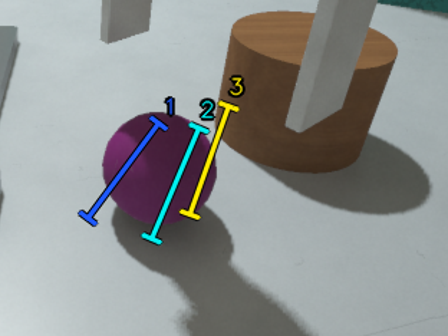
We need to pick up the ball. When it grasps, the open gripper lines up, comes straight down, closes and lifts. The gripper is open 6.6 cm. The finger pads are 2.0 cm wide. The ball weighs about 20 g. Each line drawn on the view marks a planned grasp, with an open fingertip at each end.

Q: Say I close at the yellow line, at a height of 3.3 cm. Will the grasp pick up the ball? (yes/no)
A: no
